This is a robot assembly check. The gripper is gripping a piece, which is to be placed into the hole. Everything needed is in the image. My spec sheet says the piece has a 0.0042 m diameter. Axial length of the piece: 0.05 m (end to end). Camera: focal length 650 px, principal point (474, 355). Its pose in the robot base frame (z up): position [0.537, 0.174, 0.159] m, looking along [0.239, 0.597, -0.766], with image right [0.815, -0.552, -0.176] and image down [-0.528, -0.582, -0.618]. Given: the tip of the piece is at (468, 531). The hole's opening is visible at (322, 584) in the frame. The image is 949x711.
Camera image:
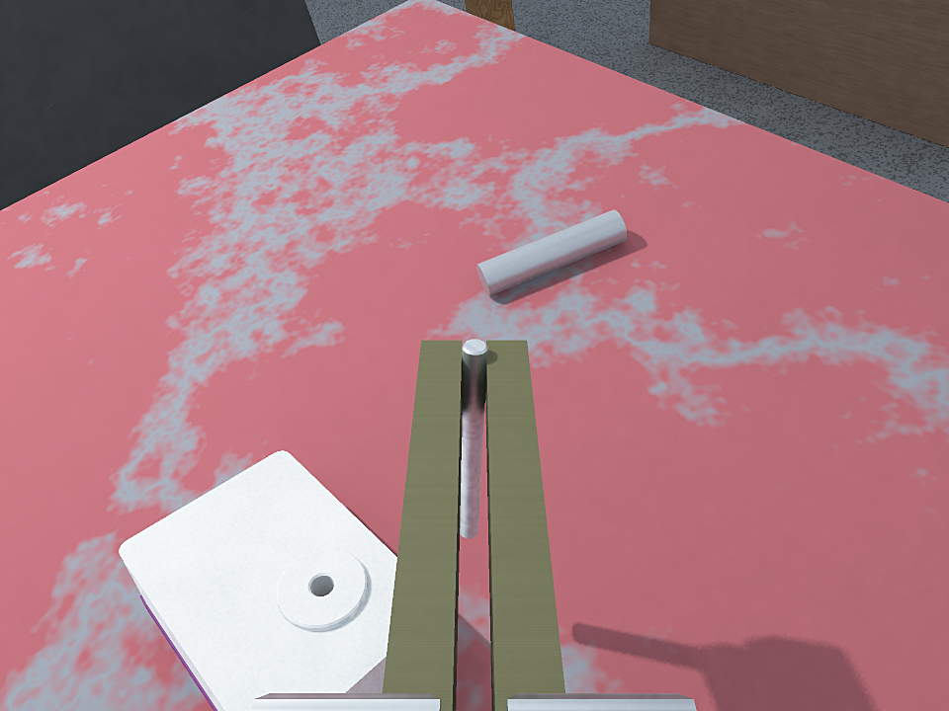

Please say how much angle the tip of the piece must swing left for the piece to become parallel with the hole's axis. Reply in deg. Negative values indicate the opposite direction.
0
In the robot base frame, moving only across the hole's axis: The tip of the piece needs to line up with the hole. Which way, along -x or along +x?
-x
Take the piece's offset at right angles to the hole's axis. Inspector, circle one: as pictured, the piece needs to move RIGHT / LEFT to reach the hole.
Left
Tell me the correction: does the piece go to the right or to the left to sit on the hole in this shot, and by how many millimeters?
To the left, 32.0 millimeters
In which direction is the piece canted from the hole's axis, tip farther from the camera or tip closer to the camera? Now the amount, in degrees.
0°
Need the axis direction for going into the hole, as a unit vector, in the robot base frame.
[-0.28, -0.06, -0.96]
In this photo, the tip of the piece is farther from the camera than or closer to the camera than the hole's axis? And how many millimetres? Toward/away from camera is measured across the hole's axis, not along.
farther, 0.4 mm
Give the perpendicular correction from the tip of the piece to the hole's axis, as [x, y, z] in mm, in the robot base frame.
[-28.4, 12.6, 7.5]
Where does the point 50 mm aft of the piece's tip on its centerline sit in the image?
(475, 346)
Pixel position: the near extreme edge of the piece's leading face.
(470, 539)
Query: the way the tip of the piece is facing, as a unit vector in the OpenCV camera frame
[-0.03, 0.78, 0.63]
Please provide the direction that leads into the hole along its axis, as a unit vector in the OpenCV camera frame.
[-0.03, 0.78, 0.63]
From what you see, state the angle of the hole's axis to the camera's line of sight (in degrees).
33°
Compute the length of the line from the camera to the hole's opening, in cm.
15.3 cm
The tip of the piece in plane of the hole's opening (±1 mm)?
no
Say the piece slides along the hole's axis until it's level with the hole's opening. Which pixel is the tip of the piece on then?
(467, 563)
